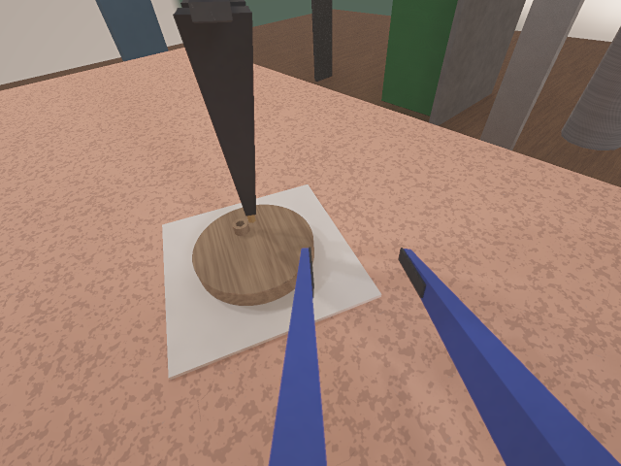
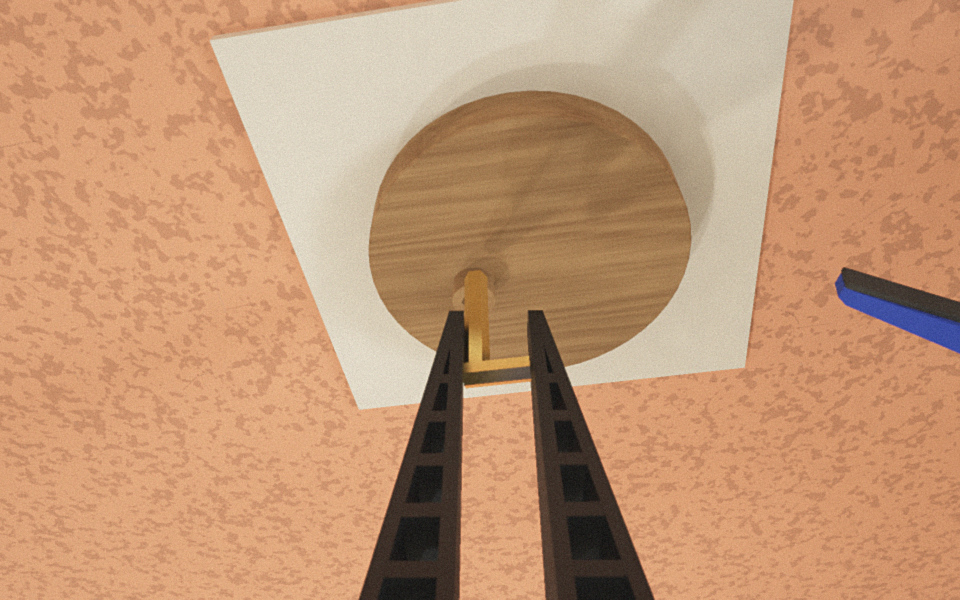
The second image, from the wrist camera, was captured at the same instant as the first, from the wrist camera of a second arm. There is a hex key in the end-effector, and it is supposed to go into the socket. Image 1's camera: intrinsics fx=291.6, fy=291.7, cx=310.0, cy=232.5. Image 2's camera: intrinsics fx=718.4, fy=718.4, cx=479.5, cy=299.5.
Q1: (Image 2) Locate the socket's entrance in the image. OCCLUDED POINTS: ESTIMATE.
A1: (473, 301)
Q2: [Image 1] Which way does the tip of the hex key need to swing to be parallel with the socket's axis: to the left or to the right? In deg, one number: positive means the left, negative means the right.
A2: 0.1
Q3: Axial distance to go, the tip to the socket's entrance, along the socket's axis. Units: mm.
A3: 1.0 mm
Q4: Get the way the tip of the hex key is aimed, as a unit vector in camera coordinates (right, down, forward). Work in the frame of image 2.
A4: [-0.01, -0.66, 0.75]
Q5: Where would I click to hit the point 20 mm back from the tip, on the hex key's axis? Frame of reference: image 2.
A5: (476, 328)
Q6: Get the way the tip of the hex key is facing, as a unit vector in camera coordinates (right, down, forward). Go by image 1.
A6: [0.06, 0.70, 0.71]
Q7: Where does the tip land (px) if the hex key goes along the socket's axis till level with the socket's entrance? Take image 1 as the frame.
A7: (252, 221)
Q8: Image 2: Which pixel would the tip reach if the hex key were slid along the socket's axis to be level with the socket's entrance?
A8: (475, 275)
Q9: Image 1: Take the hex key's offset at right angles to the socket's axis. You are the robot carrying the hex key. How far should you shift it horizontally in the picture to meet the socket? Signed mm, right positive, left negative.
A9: -9.3 mm
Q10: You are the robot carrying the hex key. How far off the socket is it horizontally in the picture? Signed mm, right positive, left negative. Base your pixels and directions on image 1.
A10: +9.3 mm
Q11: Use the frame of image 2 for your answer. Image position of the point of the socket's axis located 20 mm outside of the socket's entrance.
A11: (474, 351)
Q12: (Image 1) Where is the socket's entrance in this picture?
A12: (240, 223)
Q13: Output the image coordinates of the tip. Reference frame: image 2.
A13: (475, 277)
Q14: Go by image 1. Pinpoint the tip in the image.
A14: (252, 220)
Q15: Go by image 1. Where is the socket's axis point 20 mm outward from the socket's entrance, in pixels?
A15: (233, 203)
